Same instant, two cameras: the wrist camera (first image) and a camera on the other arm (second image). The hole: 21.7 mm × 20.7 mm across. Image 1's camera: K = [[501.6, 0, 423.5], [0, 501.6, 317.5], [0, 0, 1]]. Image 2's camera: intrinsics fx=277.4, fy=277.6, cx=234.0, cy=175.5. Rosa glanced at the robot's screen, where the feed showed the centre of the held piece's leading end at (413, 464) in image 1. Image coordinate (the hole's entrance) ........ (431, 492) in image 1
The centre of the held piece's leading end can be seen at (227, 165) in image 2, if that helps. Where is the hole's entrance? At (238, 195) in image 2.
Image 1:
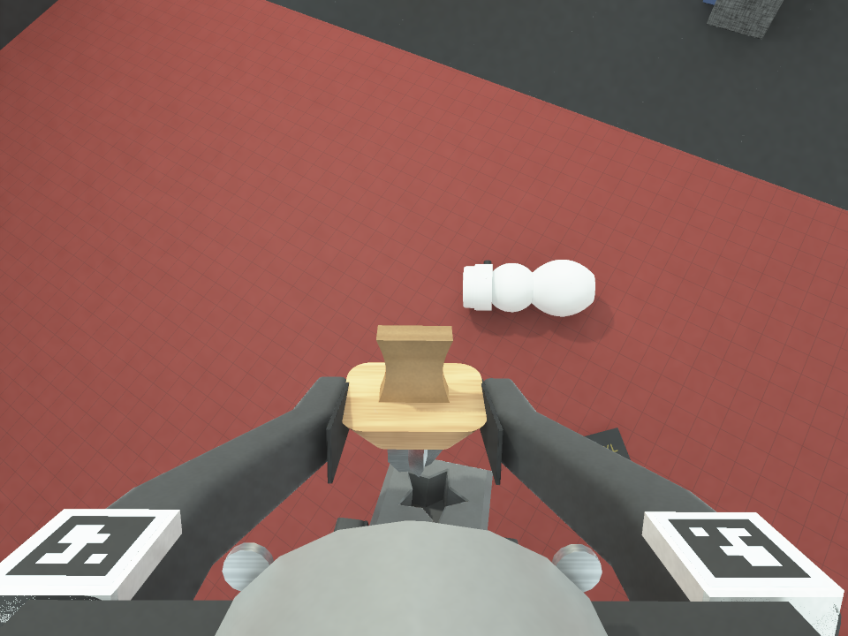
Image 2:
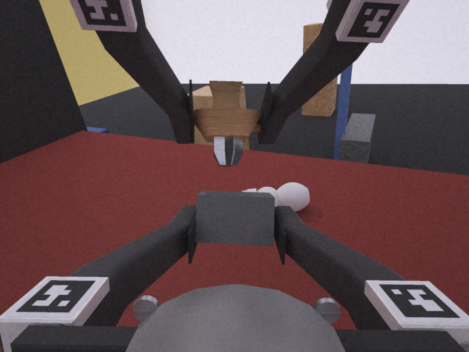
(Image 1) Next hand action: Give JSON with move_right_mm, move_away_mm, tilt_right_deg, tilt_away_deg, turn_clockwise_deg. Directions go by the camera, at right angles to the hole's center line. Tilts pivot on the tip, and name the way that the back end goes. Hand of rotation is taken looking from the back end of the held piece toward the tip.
{"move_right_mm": 6.8, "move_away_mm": 3.2, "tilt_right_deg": 4, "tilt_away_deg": 1, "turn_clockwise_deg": 11}
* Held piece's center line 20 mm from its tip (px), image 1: (413, 415)
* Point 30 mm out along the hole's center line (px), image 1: (440, 424)
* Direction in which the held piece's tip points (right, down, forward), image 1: [-0.02, 0.85, 0.53]
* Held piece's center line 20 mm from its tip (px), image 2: (226, 130)
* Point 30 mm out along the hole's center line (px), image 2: (240, 142)
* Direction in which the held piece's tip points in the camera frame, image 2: [0.02, 0.99, -0.11]
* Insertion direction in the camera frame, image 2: [-0.04, 0.99, -0.13]
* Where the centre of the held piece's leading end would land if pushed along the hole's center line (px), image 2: (225, 194)
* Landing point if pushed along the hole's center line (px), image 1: (410, 498)
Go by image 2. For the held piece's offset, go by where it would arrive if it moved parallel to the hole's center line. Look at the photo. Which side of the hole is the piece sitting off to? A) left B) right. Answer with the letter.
A
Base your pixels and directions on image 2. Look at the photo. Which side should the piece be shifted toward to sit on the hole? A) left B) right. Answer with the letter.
B
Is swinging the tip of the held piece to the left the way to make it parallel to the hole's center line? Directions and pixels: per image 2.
Yes
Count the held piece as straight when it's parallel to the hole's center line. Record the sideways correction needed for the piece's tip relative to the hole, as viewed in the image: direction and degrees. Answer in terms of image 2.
Left, 3.5°
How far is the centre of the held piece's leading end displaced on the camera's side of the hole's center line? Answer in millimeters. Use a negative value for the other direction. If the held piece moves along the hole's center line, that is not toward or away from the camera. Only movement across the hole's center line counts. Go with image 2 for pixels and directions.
3.2
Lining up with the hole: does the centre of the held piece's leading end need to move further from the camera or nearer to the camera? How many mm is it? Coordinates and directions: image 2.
3.2 mm further
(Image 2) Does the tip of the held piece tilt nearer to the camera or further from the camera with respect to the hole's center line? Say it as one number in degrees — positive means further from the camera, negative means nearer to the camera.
0.9
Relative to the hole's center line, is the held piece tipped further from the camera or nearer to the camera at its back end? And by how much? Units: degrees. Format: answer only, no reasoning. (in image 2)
0.9° nearer
